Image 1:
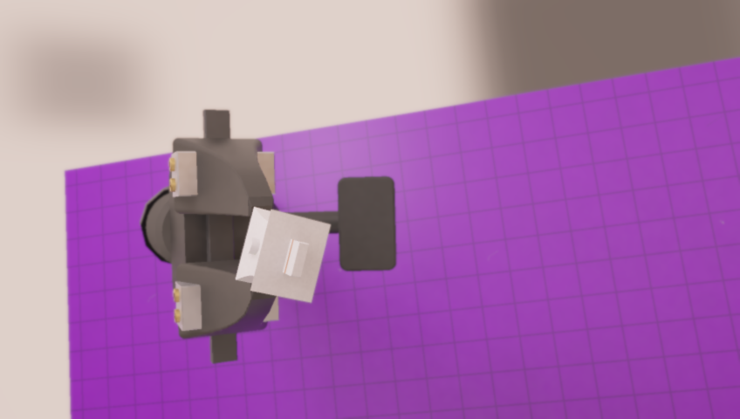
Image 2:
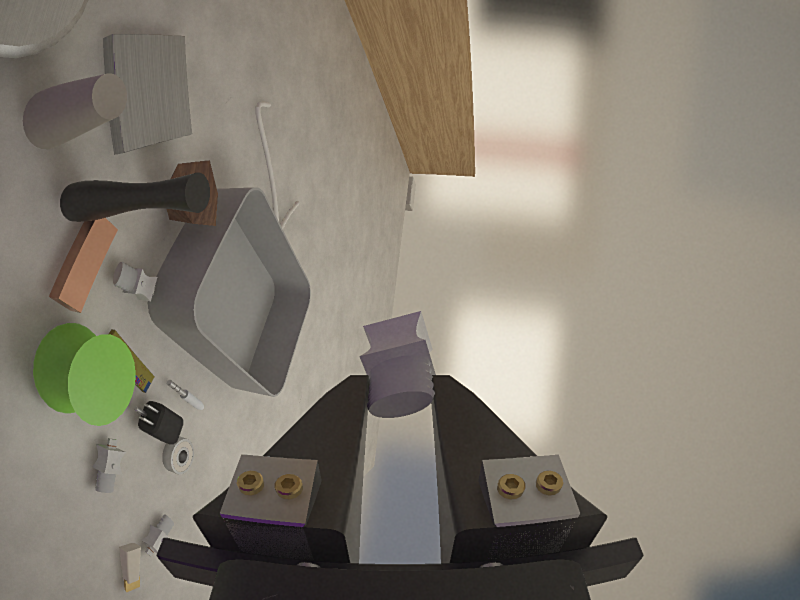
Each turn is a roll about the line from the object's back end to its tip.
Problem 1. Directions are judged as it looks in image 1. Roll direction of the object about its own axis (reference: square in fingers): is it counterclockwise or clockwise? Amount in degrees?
clockwise, 16 degrees

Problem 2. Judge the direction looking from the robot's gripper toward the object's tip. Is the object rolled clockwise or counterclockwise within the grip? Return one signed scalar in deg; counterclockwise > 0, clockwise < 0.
16
